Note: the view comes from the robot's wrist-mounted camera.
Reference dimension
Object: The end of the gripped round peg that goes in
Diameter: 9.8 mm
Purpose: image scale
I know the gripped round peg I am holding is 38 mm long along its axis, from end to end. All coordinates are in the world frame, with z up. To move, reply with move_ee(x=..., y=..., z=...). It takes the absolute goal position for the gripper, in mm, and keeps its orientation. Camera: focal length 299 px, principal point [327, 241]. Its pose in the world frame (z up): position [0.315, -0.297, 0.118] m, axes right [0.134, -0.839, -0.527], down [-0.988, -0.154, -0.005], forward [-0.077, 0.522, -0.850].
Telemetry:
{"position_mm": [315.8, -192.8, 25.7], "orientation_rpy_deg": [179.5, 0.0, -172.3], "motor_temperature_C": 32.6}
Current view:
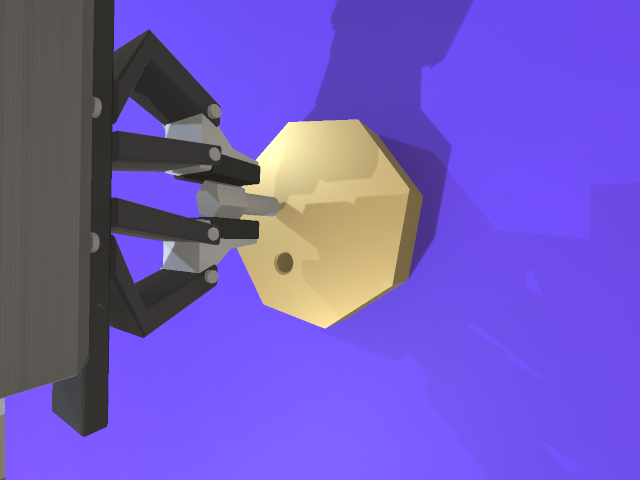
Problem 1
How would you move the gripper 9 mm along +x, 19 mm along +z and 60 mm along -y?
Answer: move_ee(x=324.8, y=-252.8, z=44.7)
